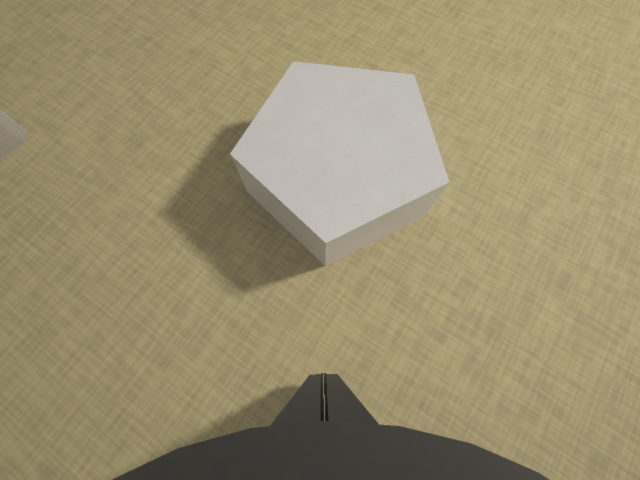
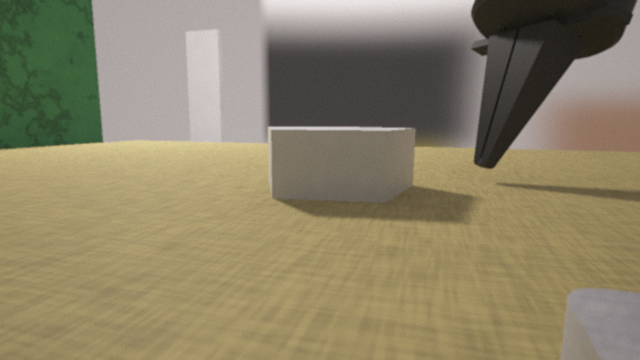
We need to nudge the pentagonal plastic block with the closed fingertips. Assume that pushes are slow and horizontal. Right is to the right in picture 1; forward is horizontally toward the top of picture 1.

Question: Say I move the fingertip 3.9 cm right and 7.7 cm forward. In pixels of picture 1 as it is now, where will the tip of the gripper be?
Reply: [411, 190]

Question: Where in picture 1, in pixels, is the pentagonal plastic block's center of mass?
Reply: [340, 160]

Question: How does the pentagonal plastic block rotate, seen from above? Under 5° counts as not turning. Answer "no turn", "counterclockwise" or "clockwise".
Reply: counterclockwise
